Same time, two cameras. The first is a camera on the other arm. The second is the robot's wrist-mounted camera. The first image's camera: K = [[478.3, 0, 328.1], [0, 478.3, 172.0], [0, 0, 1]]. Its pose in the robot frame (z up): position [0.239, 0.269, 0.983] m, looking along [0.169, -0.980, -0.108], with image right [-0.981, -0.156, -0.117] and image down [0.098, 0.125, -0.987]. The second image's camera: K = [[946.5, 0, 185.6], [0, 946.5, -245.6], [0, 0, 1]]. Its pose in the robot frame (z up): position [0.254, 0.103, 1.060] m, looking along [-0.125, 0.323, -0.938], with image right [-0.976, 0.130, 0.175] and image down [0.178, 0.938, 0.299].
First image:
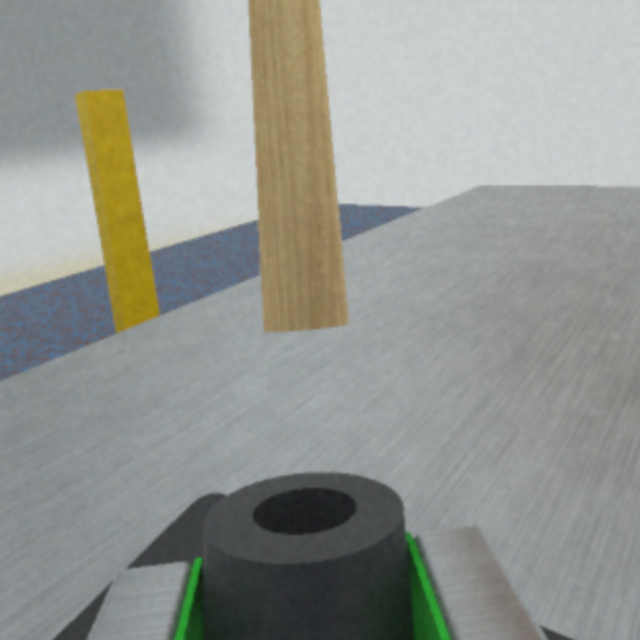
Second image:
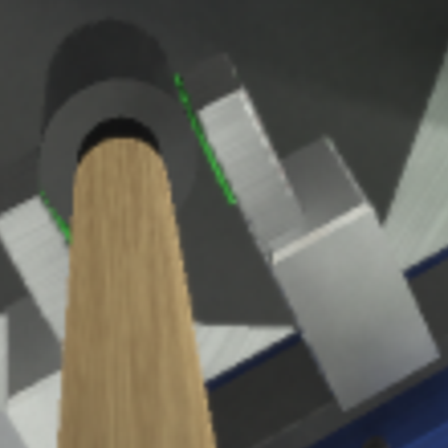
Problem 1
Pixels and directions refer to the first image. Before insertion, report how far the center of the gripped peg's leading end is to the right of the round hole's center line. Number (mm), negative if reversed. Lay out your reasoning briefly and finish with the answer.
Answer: Tip at (306, 327), round hole at (305, 508)
Gap along the axis ≈ 22.4 mm
Pushed straight in, it lands at (313, 493)
Its miss has a component of 9.1 px to the right
Scale that way ≈ 7.33 px/mm
Offset = 9.1 / 7.33 = 1.2 mm
So: +1.2

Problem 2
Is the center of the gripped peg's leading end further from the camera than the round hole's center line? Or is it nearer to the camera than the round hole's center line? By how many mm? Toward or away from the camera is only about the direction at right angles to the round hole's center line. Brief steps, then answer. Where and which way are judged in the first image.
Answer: The first image: tip at (306, 327), round hole at (305, 508)
The second image: tip at (121, 185), round hole at (119, 159)
Let g be the gap along the axis, d the offset away from the first image's camera, and s the offset to the right in the first image
s ≈ 1.2 mm
In the first image it looks 22.7 mm out along the axis: 0.93 g + 0.36 d = 22.7
In the second image it looks 3.3 mm out along the axis: 0.35 g - 0.9 d - 0.27 s = 3.3
Solving: g = 22.6 mm, d = 4.8 mm
So: Further, 4.8 mm

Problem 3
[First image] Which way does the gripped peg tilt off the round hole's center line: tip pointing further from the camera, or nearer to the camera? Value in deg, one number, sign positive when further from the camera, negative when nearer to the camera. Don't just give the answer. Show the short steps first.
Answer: If it were straight, the gripped peg would be seen about 86° from end-on
It's seen about 87° from end-on
Its tail end leans 87 - 86 = 1° further from the camera, so its tip points nearer to the camera
So: -1

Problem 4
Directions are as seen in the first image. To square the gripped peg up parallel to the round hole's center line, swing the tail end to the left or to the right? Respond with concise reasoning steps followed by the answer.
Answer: Tip at (306, 327)
50 mm back along its center line: (286, 34)
If it were straight, that would be at (294, 33)
The difference has a component of 8.0 px to the left
At about 5.62 px/mm, that's 8.0 / 5.62 = 1.4 mm
Its tail end leans asin(1.4 / 50) = 2° that way, so its tip points to the right
So: Right
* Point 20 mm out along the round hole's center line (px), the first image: (298, 348)
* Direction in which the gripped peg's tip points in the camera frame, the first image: [0.08, 0.97, -0.25]
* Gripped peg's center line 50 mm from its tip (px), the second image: (133, 420)
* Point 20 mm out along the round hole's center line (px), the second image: (126, 213)
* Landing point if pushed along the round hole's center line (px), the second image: (114, 129)
